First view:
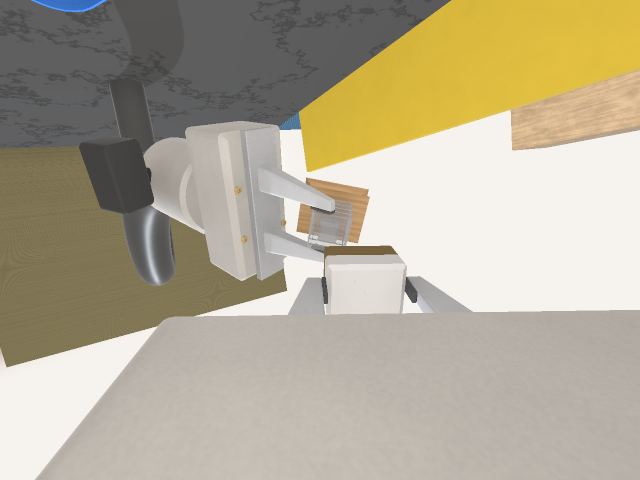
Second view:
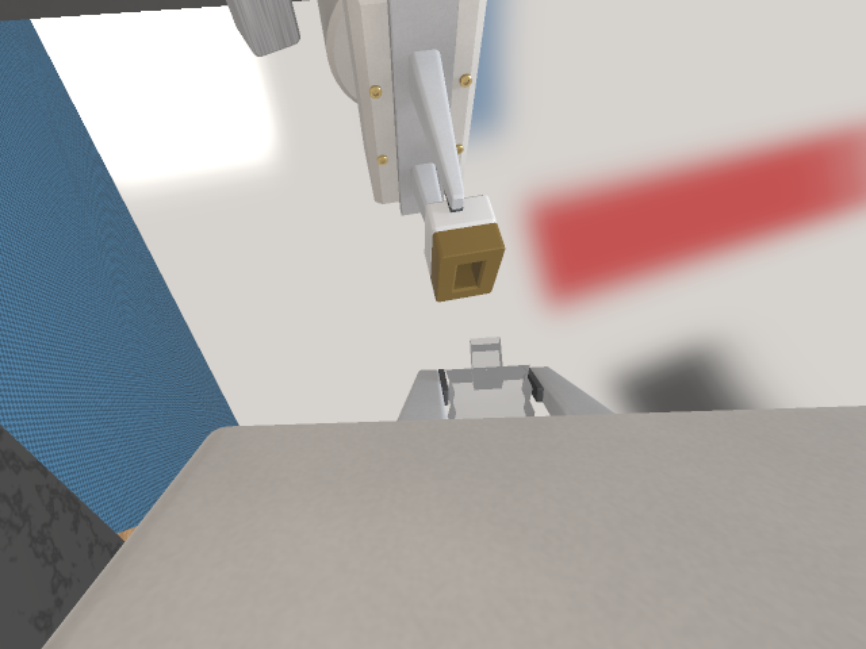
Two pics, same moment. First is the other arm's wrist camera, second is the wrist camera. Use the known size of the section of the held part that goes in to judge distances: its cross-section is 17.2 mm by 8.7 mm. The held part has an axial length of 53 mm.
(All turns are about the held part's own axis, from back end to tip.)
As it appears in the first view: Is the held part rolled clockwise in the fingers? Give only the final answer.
yes
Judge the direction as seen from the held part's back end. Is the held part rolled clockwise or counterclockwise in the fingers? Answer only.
counterclockwise
